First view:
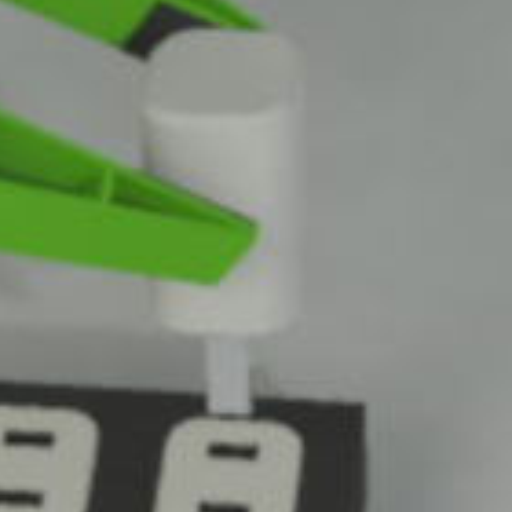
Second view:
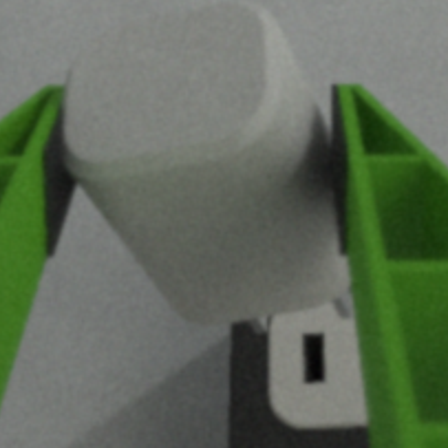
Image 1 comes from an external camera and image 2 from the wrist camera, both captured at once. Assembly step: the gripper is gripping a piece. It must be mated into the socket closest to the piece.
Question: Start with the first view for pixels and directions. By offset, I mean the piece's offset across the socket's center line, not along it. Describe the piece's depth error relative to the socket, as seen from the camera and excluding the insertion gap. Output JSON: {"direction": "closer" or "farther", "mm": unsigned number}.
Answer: {"direction": "farther", "mm": 6.5}
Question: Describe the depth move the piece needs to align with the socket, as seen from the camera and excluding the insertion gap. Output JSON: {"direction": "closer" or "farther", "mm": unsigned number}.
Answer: {"direction": "closer", "mm": 6.5}
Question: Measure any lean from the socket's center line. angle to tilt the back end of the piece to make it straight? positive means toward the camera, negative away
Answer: +12°
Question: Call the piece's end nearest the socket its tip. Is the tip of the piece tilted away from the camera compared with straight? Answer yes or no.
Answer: no
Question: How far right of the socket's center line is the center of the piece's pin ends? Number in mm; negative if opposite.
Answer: 1.6
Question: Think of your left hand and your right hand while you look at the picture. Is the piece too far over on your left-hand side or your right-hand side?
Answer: It's too far over on the right-hand side.
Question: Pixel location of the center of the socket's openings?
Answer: (228, 480)
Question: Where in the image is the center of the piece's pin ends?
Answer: (234, 389)
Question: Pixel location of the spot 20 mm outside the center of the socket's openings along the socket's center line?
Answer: (224, 391)
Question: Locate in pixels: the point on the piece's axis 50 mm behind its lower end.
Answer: (222, 109)
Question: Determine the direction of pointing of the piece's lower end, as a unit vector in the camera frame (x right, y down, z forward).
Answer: [0.00, 0.81, 0.58]
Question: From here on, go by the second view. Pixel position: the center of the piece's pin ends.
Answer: (303, 306)
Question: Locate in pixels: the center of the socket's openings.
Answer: (355, 355)
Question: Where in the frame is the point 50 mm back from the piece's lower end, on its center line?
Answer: (183, 110)
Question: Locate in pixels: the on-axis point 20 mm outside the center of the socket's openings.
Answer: (346, 285)
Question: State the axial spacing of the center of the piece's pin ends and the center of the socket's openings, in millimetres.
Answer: 13.7 mm
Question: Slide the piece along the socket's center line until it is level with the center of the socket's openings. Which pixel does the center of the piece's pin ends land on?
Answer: (311, 353)
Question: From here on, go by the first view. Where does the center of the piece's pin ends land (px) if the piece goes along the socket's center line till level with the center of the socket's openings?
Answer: (237, 450)
